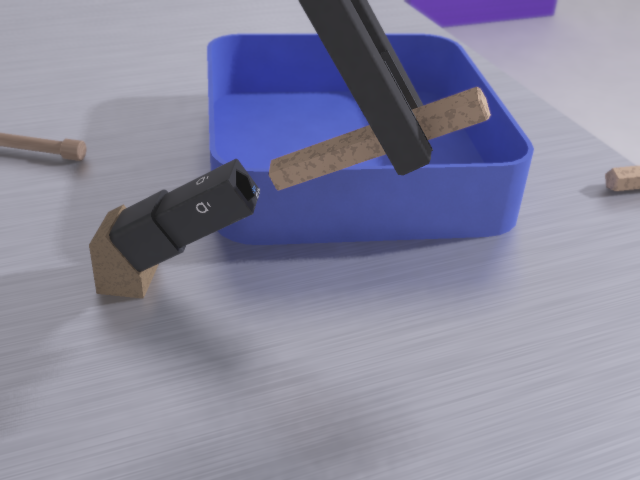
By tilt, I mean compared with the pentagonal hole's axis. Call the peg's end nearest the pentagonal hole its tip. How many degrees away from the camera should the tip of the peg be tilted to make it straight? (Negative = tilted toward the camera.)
-2°

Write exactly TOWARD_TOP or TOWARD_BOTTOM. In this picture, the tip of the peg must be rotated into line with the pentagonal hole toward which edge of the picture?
TOWARD_BOTTOM

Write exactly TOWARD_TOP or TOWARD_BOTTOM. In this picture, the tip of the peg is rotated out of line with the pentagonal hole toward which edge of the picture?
TOWARD_TOP

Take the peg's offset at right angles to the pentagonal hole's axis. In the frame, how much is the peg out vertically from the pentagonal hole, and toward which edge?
1.9 mm, toward the bottom edge

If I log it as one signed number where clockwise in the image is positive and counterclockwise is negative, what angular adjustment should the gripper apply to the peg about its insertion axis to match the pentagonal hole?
-5°
